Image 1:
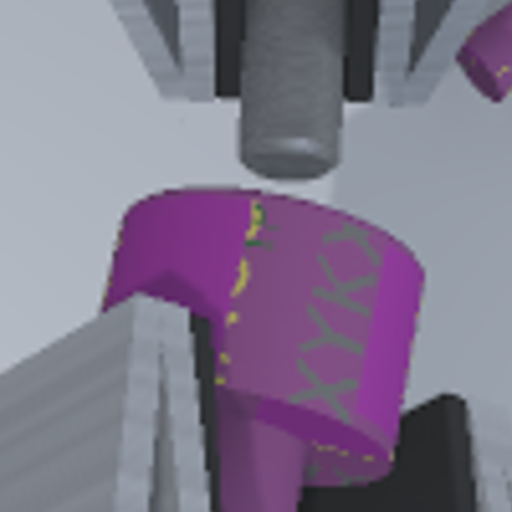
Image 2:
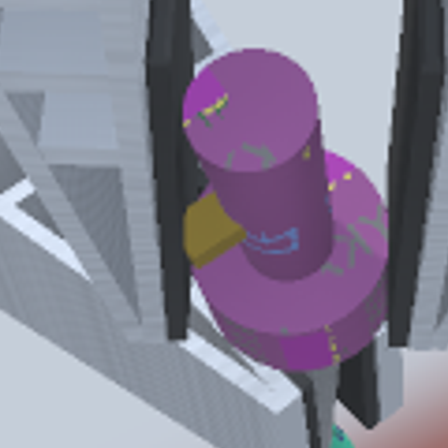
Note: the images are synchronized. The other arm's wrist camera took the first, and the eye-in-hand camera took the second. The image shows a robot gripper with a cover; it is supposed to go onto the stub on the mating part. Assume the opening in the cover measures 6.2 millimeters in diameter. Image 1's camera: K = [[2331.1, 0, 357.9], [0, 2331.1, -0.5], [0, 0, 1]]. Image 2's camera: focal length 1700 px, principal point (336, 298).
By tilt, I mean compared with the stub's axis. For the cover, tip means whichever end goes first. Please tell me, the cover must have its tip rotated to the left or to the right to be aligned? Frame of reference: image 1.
To the left.
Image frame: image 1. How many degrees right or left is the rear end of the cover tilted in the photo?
9° left.
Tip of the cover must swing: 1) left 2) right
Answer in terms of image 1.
1
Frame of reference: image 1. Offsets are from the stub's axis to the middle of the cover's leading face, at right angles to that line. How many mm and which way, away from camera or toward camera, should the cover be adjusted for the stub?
1.0 mm away from the camera.
